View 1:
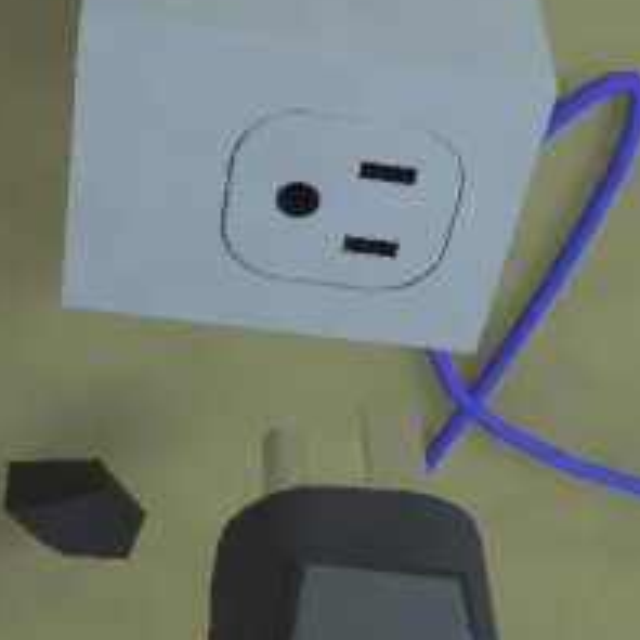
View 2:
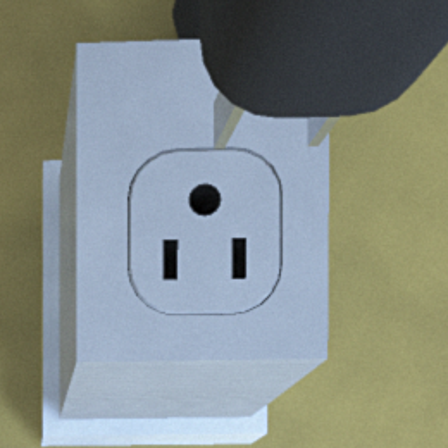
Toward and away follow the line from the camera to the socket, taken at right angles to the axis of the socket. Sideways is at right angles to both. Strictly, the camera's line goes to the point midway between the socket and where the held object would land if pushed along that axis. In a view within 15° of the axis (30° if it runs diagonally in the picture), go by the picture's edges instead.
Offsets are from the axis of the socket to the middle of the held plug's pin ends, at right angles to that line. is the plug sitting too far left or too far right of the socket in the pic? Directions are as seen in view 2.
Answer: too far left
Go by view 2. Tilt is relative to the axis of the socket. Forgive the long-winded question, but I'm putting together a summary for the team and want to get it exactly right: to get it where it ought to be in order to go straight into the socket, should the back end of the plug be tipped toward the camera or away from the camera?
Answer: Away
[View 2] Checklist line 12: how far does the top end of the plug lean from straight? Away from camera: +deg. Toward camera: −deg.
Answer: -2.4°
